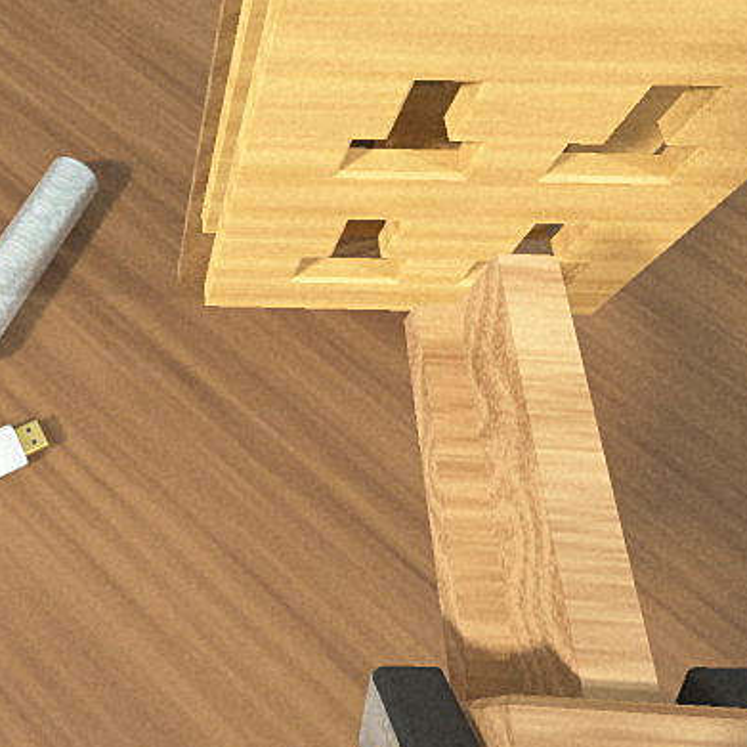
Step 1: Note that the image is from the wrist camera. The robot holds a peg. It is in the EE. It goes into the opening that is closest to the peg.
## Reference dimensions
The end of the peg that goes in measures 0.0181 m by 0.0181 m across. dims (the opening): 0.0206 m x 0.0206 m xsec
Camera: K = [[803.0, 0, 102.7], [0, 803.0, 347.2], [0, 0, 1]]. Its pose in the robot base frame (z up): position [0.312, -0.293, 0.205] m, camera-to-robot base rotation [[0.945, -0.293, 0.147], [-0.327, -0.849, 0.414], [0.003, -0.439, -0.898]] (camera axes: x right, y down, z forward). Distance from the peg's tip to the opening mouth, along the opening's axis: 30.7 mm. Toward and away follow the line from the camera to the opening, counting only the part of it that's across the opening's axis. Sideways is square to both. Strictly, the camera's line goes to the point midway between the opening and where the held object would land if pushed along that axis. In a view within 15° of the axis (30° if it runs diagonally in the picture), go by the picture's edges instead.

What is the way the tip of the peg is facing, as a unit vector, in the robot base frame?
[0.38, 0.92, -0.01]

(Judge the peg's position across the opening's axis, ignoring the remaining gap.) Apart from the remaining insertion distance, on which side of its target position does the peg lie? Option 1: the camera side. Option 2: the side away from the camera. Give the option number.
1

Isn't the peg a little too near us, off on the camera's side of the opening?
Yes

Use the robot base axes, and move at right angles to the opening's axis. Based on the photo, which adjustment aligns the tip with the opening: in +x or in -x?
-x

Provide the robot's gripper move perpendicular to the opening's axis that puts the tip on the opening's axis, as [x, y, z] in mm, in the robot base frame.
[-3.0, 1.1, -4.3]

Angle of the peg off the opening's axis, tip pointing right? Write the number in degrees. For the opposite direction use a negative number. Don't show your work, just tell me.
1

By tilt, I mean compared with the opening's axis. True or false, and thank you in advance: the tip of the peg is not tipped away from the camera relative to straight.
False

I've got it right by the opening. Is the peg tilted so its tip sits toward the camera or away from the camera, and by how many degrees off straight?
Tip away from the camera, 2°

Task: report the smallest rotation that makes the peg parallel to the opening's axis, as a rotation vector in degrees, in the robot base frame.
[1, 0, 2]

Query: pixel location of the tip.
(495, 291)

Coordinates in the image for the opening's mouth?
(424, 133)

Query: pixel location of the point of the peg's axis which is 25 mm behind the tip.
(529, 471)

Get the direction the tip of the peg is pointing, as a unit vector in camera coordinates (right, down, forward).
[0.06, -0.89, 0.45]

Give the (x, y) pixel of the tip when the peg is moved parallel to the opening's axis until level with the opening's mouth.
(456, 114)

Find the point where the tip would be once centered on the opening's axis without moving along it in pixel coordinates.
(457, 307)

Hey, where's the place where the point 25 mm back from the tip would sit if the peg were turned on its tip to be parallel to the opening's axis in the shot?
(534, 472)
